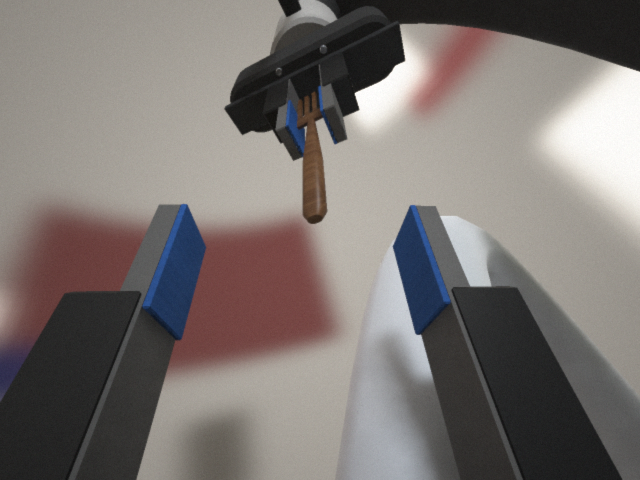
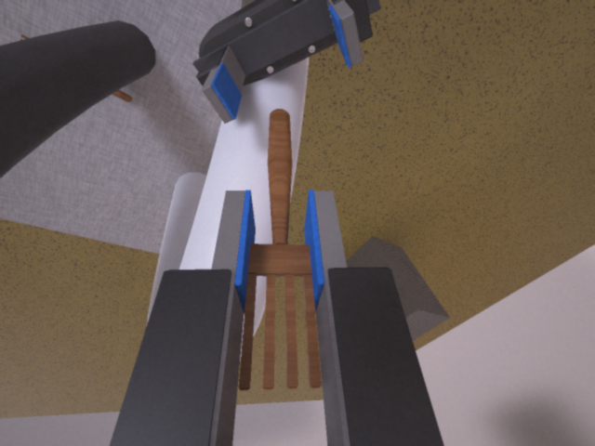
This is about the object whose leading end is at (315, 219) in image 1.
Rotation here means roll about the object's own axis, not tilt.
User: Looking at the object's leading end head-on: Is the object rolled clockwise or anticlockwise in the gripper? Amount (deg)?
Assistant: 4 deg anticlockwise
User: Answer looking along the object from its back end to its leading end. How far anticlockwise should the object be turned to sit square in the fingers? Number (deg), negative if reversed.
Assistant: 4
